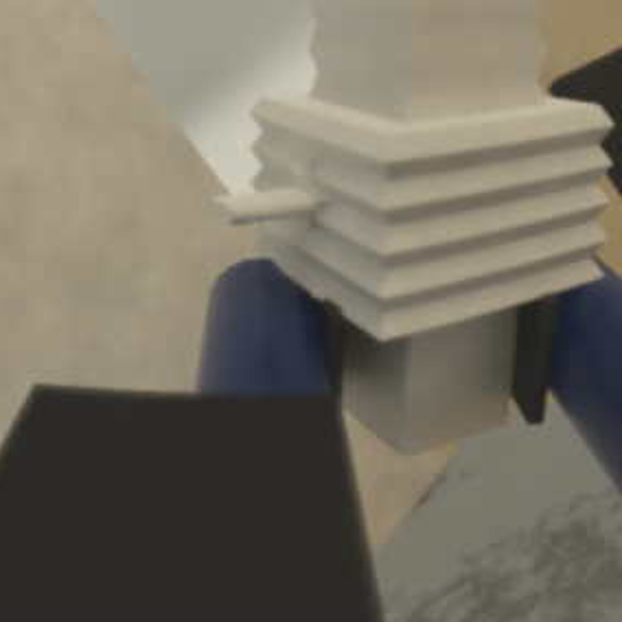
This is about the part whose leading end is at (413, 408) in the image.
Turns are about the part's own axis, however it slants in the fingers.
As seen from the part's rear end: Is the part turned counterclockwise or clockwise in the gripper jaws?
Counterclockwise
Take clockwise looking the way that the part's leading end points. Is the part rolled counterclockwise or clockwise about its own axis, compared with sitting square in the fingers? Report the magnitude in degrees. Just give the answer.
Counterclockwise, 23°
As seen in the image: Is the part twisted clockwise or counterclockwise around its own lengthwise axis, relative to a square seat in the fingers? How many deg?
Counterclockwise, 23°
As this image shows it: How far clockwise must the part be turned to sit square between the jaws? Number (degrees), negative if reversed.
+23
